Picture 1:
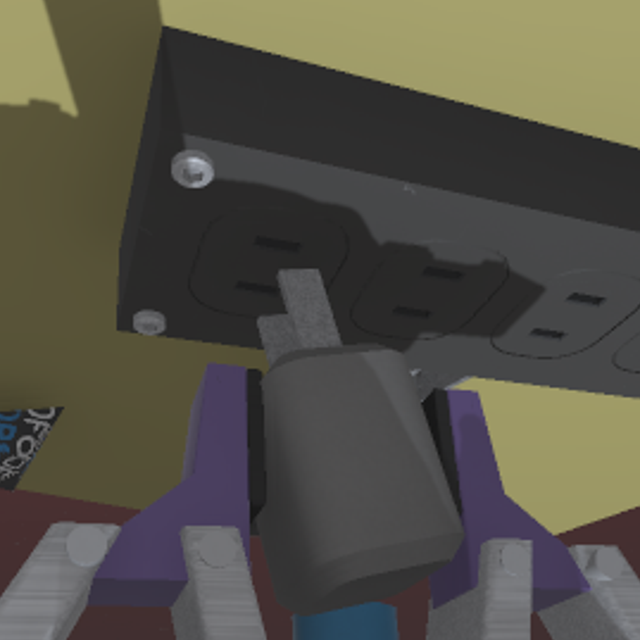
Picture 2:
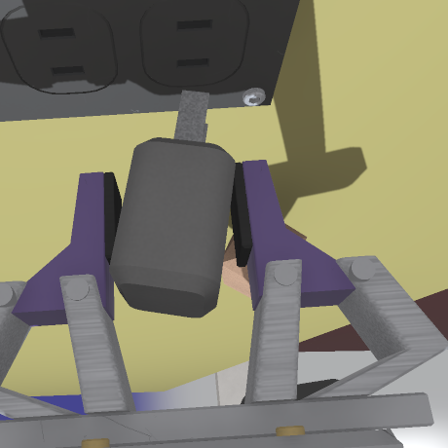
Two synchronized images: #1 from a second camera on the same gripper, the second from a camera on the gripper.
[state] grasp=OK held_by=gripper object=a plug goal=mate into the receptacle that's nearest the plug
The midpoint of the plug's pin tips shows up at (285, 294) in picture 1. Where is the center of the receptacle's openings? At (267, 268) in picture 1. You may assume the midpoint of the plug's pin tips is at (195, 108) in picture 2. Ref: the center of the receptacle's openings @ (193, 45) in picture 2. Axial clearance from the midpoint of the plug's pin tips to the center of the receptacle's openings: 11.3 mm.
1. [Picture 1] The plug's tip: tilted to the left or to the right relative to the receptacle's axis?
left
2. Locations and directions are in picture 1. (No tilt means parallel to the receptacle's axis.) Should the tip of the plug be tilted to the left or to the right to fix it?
The tip should be tilted to the right.
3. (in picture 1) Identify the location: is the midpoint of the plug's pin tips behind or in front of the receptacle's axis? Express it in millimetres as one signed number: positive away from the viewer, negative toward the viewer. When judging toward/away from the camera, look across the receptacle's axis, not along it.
-9
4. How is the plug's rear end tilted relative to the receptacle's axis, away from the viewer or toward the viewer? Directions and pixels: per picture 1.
away
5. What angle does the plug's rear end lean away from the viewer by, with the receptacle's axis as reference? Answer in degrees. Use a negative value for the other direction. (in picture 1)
+4
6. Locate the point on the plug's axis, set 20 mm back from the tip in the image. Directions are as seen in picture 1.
(318, 407)
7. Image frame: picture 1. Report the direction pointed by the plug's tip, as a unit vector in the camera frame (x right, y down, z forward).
[-0.26, -0.92, 0.29]
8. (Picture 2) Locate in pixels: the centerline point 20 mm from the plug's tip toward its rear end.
(183, 181)
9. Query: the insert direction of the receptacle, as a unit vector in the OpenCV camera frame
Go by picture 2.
[-0.06, -0.93, 0.37]
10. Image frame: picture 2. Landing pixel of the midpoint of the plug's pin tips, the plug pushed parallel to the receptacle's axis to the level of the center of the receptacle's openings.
(192, 70)
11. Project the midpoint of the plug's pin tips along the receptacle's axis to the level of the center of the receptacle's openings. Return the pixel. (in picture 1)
(282, 235)
